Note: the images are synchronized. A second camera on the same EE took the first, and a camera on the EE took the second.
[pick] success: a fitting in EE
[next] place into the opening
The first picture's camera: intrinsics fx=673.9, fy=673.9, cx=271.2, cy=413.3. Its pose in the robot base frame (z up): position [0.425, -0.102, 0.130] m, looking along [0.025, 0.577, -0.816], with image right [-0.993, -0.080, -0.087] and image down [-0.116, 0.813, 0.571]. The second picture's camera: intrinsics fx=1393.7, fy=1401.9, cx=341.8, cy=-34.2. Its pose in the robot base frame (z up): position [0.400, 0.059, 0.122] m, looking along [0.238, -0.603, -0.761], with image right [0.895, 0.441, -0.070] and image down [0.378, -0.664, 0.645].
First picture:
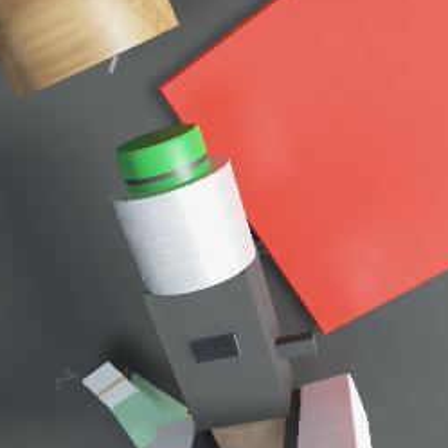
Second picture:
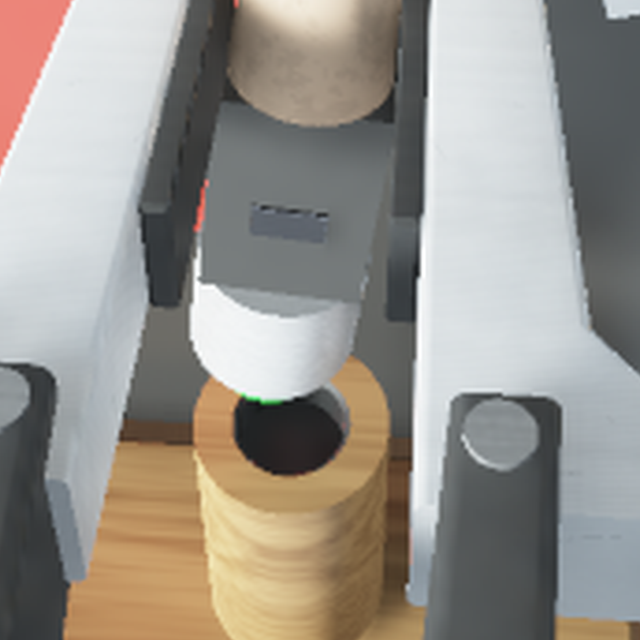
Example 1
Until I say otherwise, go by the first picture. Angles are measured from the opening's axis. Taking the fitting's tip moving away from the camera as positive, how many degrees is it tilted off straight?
-2°
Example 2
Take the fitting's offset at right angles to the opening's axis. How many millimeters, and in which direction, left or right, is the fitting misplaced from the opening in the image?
3 mm, right
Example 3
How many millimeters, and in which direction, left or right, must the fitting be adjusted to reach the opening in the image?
3 mm, left
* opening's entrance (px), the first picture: (98, 61)
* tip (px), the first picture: (155, 137)
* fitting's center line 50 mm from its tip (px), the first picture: (248, 408)
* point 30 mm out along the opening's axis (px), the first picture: (190, 255)
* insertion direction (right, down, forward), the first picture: [-0.36, -0.78, -0.51]
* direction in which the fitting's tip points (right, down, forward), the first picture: [-0.26, -0.80, -0.54]
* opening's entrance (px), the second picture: (291, 421)
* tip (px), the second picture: (268, 355)
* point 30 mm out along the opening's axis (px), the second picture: (285, 270)
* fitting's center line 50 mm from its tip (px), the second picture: (312, 54)
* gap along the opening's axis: 12 mm
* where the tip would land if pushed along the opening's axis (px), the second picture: (271, 411)
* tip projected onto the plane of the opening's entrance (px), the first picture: (117, 53)
